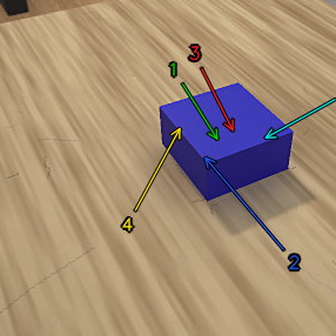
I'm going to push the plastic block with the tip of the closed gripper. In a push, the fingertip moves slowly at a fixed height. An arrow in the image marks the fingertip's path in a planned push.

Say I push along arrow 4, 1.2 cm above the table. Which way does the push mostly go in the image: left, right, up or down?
up

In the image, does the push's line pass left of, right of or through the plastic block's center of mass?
Left of it

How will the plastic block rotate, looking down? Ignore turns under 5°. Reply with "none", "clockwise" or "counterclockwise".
clockwise
